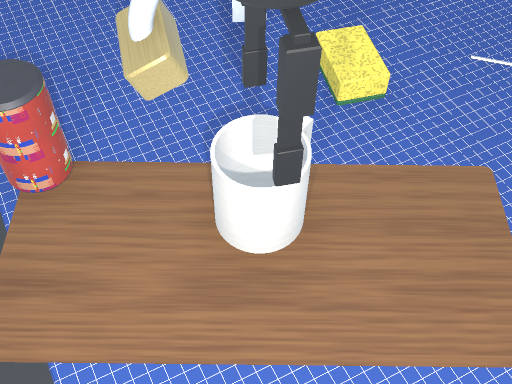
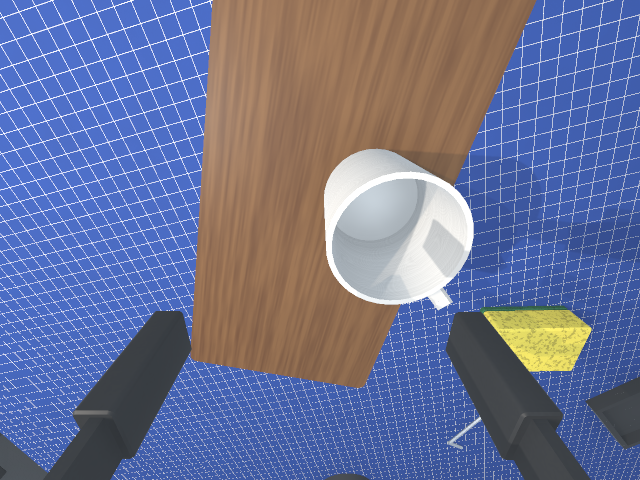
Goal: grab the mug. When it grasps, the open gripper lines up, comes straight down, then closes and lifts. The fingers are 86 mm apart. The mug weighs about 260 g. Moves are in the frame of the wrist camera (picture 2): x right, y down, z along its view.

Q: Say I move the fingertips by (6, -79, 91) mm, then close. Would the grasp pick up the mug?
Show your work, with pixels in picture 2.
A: Open fingertips: (262, 165) and (394, 166)
Their height above the table: 59 mm
Way in: a finger hits the mug at (426, 181).
Answer: No.

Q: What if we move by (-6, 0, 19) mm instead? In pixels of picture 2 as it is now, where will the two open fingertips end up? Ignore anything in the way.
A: (193, 315) and (411, 316)

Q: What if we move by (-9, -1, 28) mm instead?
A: (198, 308) and (399, 309)

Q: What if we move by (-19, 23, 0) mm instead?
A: (130, 399) and (391, 400)

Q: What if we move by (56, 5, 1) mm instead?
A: (358, 344) and (615, 345)

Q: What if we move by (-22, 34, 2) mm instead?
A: (126, 430) and (382, 430)

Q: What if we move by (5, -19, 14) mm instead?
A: (218, 268) and (446, 269)

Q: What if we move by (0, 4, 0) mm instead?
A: (187, 342) and (448, 343)
